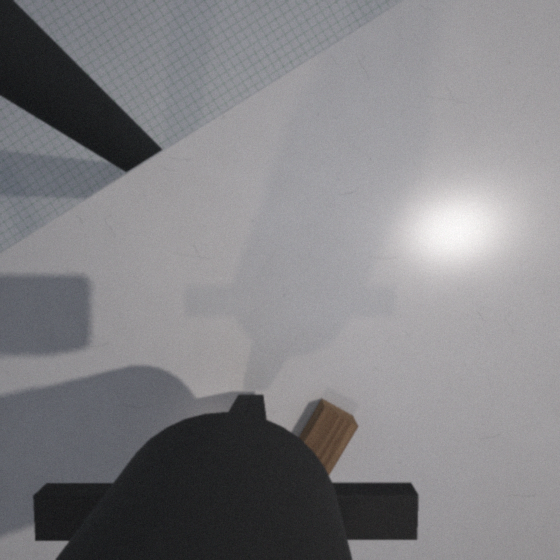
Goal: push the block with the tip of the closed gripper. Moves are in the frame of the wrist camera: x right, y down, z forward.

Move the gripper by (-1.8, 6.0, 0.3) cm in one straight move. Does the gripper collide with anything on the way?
No.

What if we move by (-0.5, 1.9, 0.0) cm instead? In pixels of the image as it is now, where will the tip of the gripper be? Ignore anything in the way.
(242, 430)

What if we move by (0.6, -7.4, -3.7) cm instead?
(255, 271)
